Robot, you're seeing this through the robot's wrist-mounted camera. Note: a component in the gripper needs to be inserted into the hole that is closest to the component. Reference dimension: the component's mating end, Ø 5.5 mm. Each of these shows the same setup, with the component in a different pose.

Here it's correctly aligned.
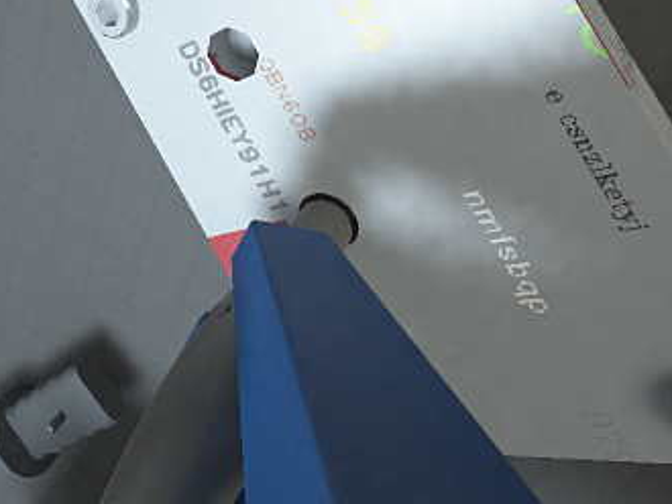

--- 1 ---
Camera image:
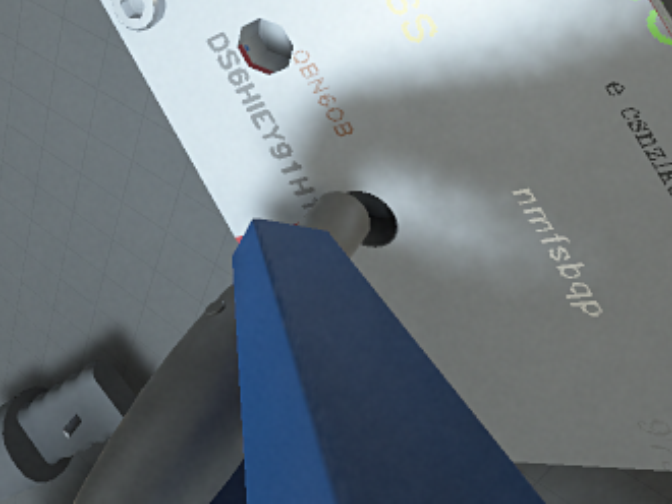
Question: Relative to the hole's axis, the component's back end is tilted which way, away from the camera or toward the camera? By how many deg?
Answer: Away, 7°
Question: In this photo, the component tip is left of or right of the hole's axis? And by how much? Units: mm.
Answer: Left, 2 mm

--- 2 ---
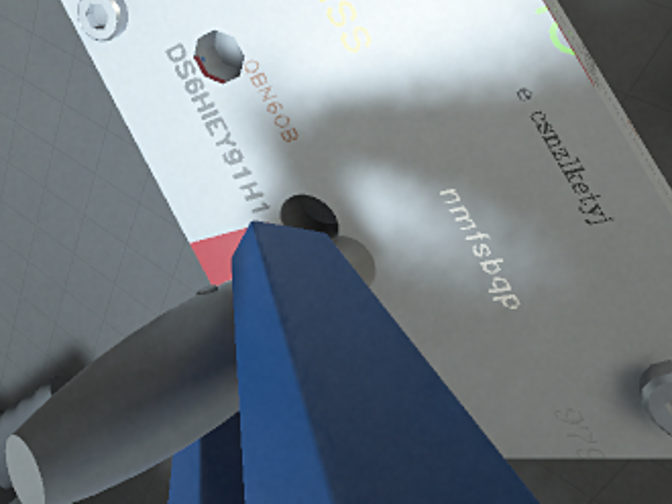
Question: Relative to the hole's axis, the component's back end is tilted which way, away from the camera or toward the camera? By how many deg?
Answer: Toward, 1°
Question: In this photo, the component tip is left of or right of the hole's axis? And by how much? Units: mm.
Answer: Right, 5 mm

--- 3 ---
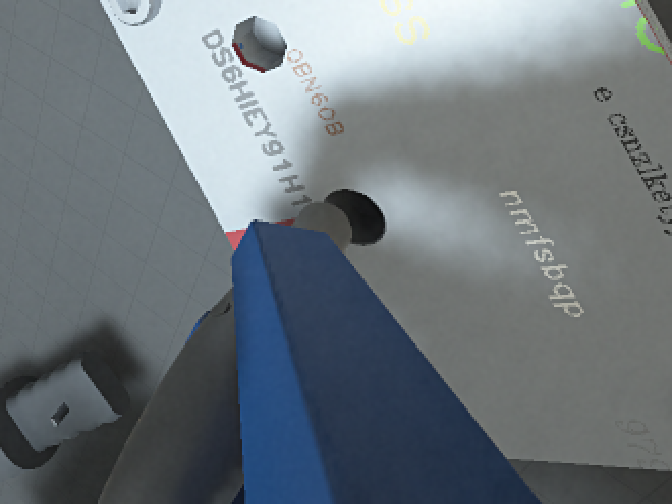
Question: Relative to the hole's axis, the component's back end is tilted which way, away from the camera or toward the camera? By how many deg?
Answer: 0°
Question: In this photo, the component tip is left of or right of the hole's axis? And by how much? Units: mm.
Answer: Left, 2 mm

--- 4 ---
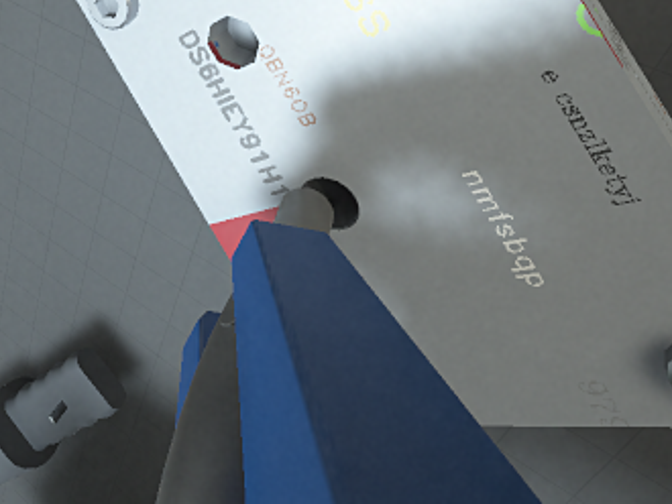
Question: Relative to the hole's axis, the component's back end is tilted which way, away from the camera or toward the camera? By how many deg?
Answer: 0°
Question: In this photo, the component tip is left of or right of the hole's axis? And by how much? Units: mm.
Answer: Left, 2 mm

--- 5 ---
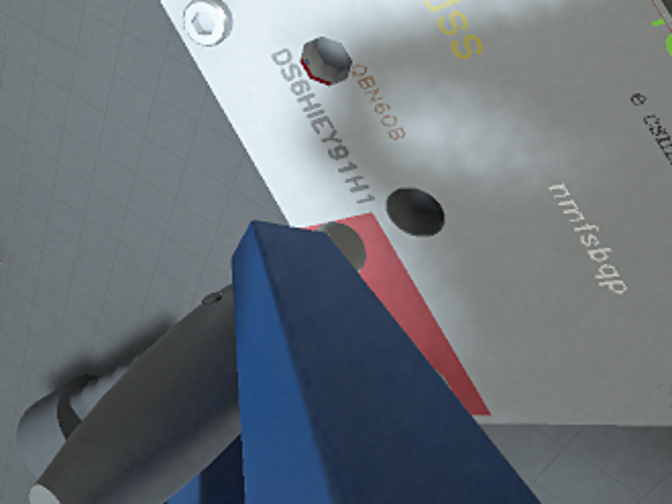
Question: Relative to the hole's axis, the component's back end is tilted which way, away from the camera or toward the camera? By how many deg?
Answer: Toward, 4°
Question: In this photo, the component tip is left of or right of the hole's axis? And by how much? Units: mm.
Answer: Left, 5 mm

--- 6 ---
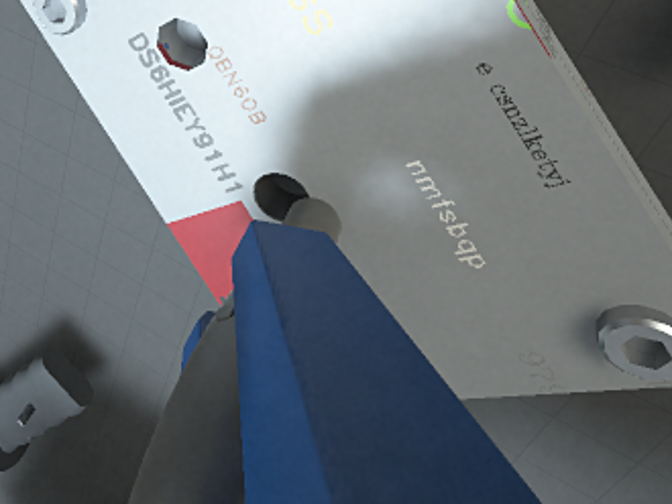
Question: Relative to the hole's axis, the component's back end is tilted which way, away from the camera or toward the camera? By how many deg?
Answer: Toward, 2°
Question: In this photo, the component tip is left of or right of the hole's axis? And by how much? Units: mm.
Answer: Right, 4 mm

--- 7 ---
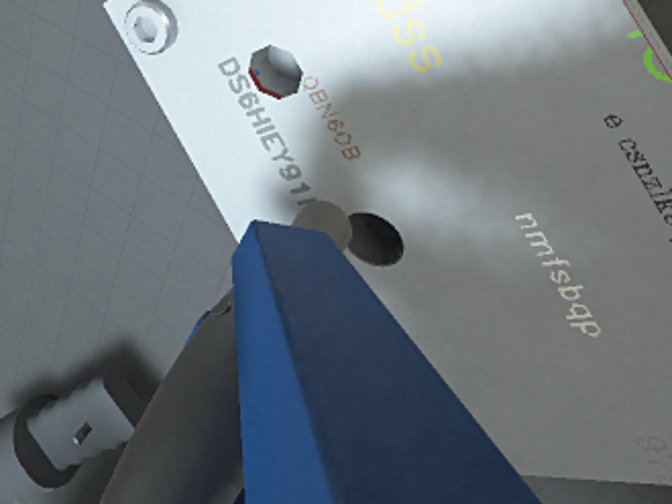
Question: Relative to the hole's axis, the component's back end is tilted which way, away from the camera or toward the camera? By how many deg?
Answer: 0°
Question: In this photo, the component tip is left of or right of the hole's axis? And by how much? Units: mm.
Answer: Left, 5 mm
